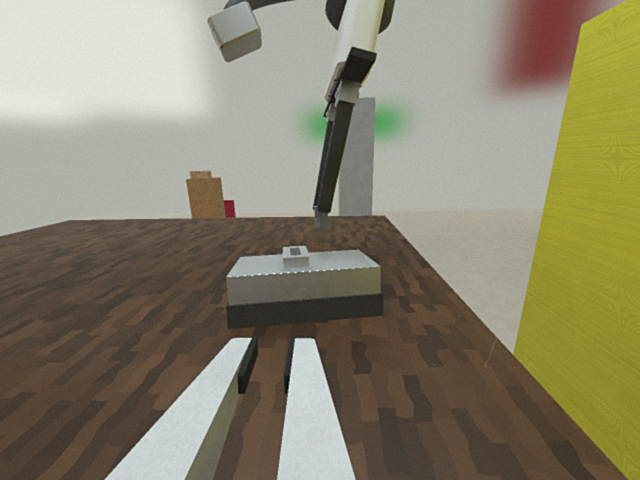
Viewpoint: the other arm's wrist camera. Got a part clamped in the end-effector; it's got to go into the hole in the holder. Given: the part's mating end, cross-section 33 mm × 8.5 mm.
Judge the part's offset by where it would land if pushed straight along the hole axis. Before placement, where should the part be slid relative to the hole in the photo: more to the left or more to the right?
It should be slid more to the left.
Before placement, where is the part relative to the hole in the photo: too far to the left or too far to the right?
It's too far to the right.
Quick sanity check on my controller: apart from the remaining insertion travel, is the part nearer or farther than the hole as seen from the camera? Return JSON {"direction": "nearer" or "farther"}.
{"direction": "farther"}
